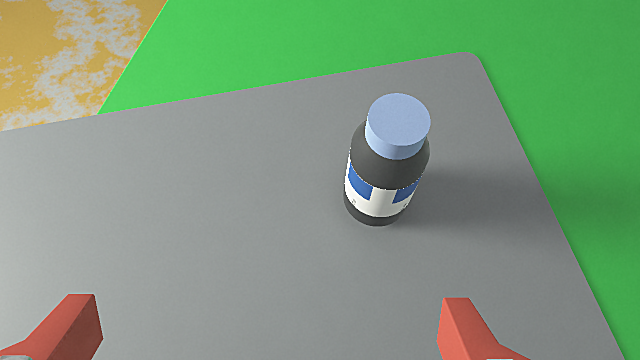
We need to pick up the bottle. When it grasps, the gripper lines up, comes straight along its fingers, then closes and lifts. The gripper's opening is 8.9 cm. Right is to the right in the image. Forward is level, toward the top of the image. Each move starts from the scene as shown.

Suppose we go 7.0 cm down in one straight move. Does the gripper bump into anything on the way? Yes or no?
No

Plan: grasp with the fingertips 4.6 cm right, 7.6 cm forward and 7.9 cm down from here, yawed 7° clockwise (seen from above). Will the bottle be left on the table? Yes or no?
Yes

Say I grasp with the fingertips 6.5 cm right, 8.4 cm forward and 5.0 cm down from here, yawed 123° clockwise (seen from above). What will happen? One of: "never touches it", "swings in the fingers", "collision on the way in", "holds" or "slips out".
slips out
